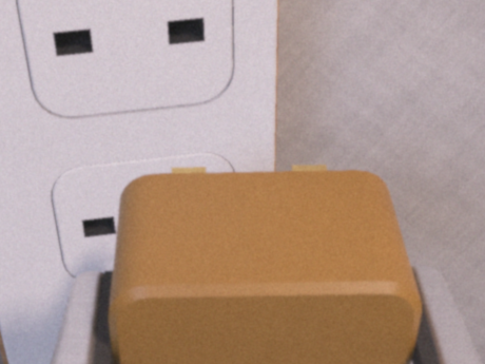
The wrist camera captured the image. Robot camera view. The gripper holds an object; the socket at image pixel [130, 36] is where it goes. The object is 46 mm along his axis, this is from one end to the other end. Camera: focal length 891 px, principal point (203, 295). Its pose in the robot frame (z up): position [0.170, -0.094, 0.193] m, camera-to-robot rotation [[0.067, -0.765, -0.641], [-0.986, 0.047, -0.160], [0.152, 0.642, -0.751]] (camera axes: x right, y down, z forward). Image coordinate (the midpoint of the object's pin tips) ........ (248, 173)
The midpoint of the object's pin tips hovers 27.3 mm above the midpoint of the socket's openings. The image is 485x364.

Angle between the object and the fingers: 0°
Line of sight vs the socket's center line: 25°
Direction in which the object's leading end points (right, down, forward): [-0.01, -0.67, 0.74]
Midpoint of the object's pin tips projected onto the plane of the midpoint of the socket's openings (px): (223, 102)

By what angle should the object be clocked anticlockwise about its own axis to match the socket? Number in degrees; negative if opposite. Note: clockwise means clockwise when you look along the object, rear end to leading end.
+1

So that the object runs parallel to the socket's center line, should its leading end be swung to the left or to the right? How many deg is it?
8° left

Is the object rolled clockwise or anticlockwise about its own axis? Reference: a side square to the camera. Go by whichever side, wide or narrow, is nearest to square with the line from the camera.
Clockwise

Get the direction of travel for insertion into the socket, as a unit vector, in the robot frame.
[0.00, 0.00, -1.00]

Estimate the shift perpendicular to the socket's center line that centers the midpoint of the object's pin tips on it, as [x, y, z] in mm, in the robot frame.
[14.3, 19.6, 0.0]

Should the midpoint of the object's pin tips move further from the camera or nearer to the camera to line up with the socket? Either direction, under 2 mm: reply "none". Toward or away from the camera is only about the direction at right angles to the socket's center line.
Nearer

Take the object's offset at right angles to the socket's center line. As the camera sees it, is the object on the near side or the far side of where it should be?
the far side

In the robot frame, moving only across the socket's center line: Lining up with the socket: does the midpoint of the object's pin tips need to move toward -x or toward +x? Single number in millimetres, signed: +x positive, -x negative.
+14

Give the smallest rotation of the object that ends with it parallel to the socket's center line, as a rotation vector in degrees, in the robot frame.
[8, 2, 0]
